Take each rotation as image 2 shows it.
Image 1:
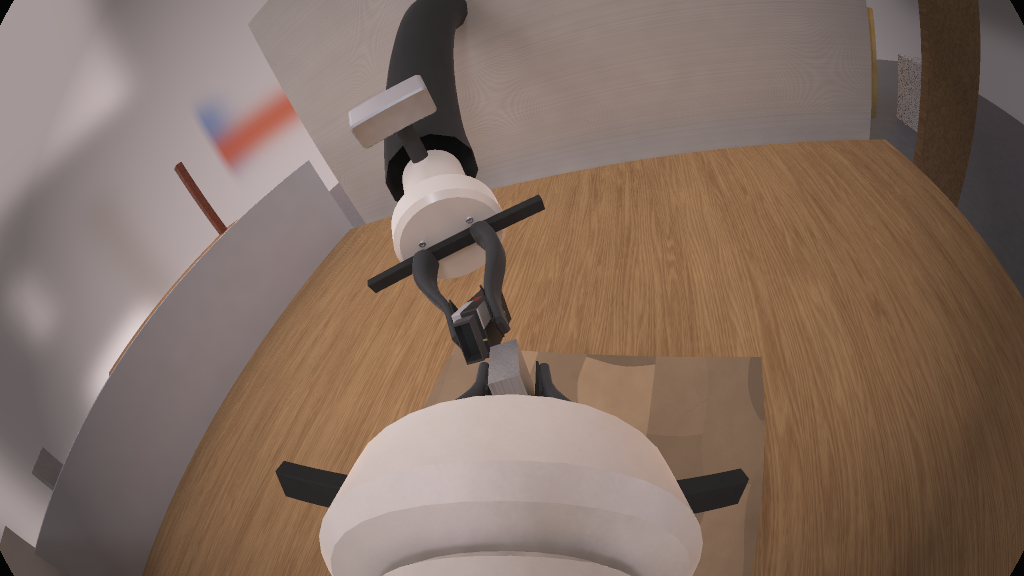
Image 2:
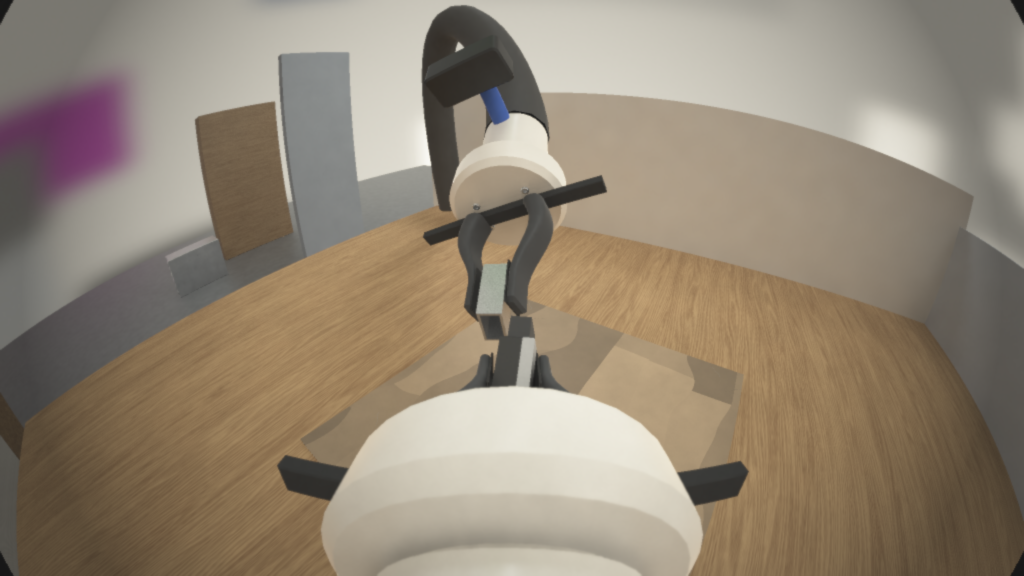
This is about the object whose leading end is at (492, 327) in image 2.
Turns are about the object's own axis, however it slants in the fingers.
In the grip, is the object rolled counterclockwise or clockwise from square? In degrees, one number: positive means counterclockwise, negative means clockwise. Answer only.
-20
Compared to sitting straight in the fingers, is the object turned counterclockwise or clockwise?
Clockwise
